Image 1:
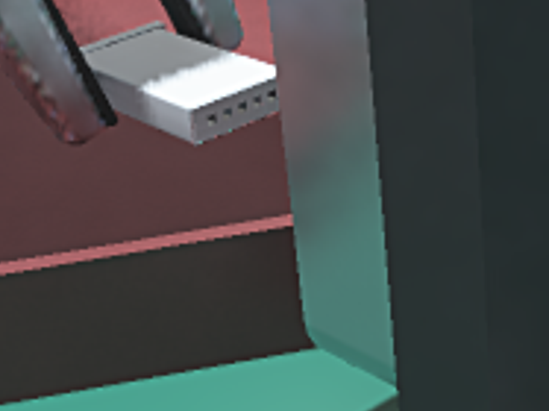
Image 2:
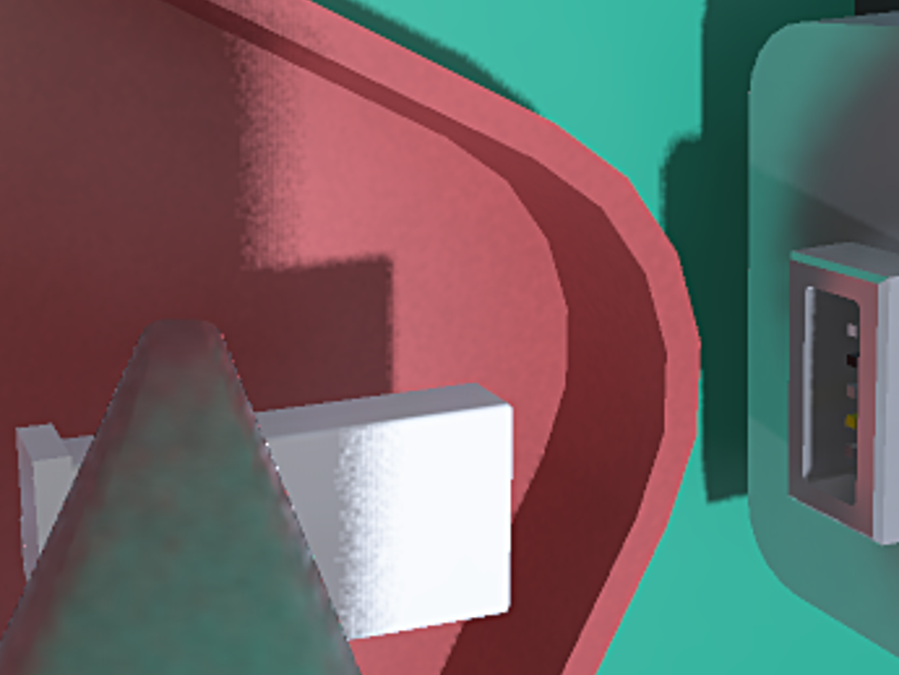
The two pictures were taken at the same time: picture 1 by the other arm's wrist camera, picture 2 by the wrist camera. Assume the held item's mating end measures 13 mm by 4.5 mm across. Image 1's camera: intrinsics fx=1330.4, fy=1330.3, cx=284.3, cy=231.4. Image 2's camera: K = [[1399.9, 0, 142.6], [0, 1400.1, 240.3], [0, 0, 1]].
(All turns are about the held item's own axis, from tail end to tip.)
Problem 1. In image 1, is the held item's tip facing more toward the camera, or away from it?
Toward
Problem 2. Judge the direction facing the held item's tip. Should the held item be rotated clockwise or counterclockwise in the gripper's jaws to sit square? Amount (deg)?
Counterclockwise, 11°
